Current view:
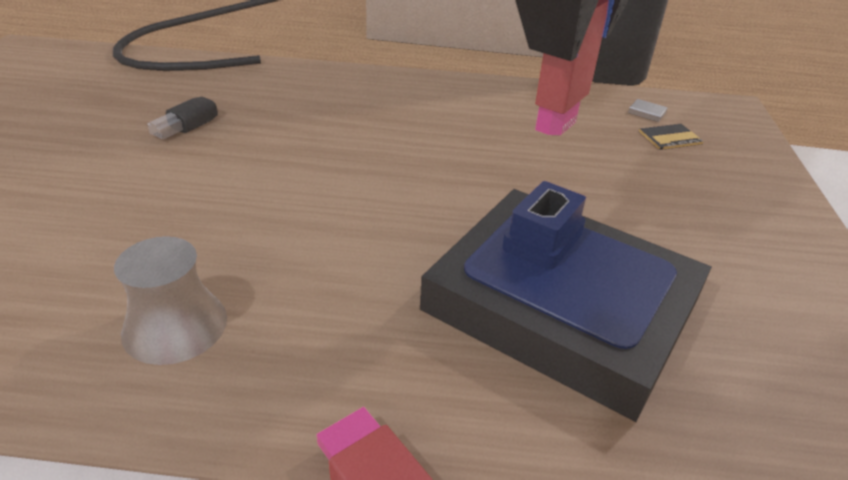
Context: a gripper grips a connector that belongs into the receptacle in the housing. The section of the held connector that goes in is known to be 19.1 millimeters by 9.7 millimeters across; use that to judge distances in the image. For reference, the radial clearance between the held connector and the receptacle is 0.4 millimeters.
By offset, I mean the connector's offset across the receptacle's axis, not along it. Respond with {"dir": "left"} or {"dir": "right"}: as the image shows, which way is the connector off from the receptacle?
{"dir": "left"}

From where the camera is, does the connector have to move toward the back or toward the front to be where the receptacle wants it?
front

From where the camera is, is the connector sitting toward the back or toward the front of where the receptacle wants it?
back
